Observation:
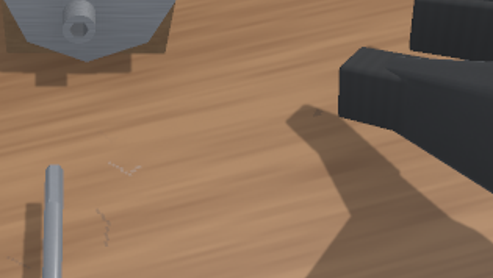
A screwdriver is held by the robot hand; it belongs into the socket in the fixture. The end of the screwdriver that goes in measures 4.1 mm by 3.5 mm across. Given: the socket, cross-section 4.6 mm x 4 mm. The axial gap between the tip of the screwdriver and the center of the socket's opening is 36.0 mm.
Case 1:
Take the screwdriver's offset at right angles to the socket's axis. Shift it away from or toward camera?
Toward
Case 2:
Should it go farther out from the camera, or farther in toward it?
Farther in toward the camera, 4.8 mm.
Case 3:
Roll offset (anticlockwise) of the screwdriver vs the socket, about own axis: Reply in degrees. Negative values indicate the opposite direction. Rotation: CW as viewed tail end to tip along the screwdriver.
0.0
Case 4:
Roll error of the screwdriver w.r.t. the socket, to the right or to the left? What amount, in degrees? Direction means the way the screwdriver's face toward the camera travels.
0.0 degrees
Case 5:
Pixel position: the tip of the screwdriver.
x=54, y=168
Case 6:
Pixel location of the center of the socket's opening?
x=78, y=29
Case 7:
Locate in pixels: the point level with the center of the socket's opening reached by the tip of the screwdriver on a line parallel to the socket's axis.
x=55, y=46
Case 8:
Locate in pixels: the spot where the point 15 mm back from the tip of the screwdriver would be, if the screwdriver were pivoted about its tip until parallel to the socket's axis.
x=53, y=226
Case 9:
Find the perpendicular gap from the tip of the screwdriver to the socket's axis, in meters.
0.0073 m
